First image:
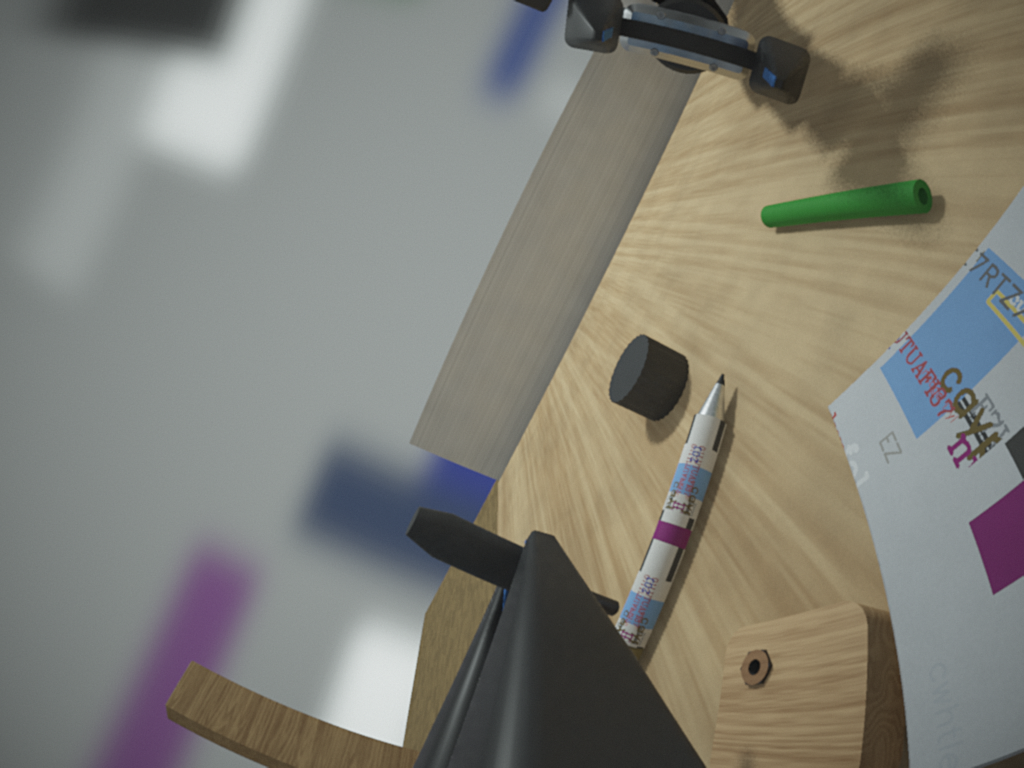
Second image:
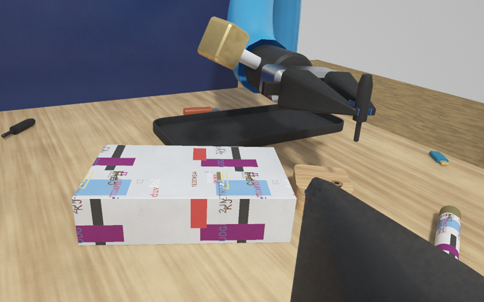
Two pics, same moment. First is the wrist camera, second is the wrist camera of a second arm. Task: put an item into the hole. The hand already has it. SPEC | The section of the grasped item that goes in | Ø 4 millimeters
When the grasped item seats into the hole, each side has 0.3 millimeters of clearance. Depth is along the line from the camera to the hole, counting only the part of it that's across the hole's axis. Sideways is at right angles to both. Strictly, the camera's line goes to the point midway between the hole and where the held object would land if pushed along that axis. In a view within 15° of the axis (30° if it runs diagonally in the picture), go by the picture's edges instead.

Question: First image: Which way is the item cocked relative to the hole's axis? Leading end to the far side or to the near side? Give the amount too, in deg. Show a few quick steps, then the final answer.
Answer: Leading end at [616, 609]
50 mm back along its center line: [422, 525]
If it were straight, that would be at [414, 542]
The difference has a component of 0.9 px to the near side
At about 0.48 px/mm, that's 0.9 / 0.48 = 1.9 mm
Its tail end leans asin(1.9 / 50) = 2° that way, so its leading end points to the far side
=> Far side, 2 degrees

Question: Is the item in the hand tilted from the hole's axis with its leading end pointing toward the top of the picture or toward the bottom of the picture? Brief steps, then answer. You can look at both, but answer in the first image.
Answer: Leading end at [616, 609]
50 mm back along its center line: [422, 525]
If it were straight, that would be at [414, 542]
The difference has a component of 17.9 px toward the top of the picture
At about 4.67 px/mm, that's 17.9 / 4.67 = 3.8 mm
Its tail end leans asin(3.8 / 50) = 4° that way, so its leading end points toward the bottom of the picture
=> Down

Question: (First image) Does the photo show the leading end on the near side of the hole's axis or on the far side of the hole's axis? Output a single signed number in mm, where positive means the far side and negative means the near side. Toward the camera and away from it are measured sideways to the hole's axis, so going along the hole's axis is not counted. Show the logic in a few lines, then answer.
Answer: The first image: leading end at [616, 609], hole at [754, 667]
The second image: leading end at [355, 141], hole at [336, 183]
Let g be the gap along the axis, d the offset away from the first image's camera, and s the offset downward in the first image
s ≈ -7.4 mm
In the first image it looks 35.0 mm out along the axis: 0.68 g + 0.73 d + 0.03 s = 35.0
In the second image it looks 8.1 mm across the axis (right is positive): 1.0 d - 0.02 s = 8.1
Solving: g = 43.3 mm, d = 8.0 mm
=> +8.0
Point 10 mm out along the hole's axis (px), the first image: [728, 663]
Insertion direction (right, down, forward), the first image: [0.91, 0.40, 0.14]
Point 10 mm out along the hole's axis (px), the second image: [338, 172]
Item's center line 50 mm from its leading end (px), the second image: [366, 78]
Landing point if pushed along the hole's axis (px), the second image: [345, 189]
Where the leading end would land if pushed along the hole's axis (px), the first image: [741, 638]
